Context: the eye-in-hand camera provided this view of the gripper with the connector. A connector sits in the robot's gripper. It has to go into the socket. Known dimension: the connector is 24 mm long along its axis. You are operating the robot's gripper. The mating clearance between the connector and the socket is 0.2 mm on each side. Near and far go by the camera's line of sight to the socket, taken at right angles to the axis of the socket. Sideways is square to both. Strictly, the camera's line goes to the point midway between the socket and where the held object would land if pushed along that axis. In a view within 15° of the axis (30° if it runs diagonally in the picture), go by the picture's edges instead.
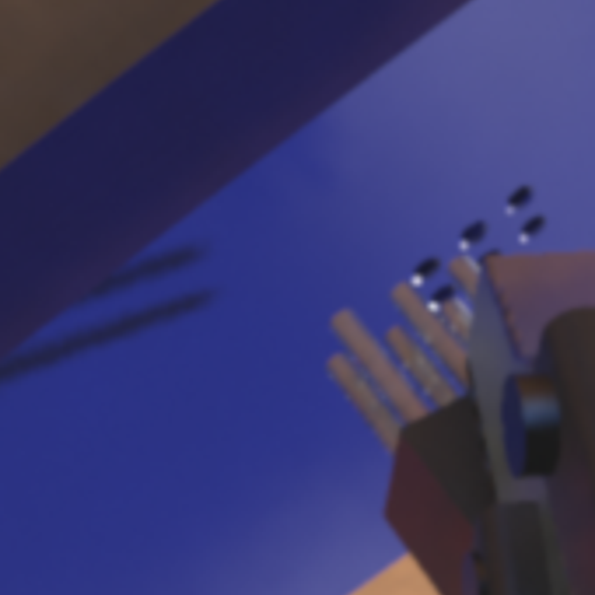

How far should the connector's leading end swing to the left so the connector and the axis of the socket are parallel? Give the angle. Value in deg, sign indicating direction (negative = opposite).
-1
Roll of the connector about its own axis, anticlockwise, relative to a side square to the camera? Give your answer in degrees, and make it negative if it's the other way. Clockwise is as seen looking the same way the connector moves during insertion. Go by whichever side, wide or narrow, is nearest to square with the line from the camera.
-28
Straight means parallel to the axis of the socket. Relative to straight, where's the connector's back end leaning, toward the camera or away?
It's leaning away from the camera.
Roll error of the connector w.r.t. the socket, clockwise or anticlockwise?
clockwise
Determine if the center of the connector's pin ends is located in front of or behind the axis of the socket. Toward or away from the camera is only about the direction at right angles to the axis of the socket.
in front
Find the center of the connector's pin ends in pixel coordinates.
[397, 313]
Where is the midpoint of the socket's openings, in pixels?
[481, 248]
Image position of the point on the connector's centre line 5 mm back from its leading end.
[436, 361]
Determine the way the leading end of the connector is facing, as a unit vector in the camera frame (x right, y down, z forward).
[-0.48, -0.68, 0.56]
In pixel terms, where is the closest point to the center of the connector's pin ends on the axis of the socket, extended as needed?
[540, 317]
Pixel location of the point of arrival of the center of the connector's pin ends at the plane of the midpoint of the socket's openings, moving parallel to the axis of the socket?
[337, 236]
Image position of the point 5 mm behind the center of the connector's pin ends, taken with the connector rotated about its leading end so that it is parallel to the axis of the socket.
[433, 361]
